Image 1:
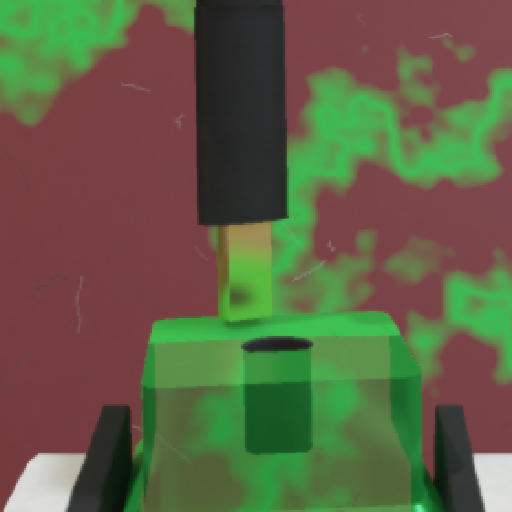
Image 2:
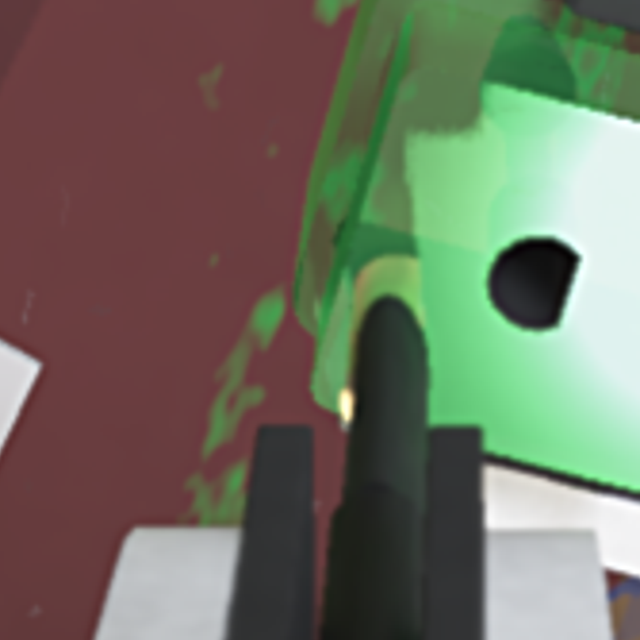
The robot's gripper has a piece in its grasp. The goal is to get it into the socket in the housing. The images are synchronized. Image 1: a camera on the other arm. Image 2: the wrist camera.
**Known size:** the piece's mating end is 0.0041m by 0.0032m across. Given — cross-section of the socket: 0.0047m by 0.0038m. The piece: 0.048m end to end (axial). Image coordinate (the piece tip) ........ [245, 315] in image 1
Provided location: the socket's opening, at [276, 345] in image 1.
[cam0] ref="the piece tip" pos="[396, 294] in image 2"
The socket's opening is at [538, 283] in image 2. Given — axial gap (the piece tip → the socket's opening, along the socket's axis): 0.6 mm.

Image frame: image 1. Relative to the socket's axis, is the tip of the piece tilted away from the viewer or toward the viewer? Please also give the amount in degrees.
0 degrees
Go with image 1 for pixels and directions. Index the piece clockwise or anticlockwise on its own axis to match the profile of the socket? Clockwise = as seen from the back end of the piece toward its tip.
Clockwise
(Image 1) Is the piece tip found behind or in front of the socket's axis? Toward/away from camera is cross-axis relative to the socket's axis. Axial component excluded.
Behind
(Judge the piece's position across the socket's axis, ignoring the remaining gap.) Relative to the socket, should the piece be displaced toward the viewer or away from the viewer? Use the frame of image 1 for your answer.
Toward the viewer
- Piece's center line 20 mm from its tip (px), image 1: [240, 47]
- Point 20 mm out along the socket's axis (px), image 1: [271, 58]
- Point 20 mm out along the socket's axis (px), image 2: [550, 509]
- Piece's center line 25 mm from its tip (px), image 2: [378, 594]
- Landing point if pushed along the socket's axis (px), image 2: [397, 287]
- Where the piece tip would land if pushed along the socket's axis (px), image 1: [245, 324]
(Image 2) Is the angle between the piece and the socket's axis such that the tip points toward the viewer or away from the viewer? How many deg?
0 degrees
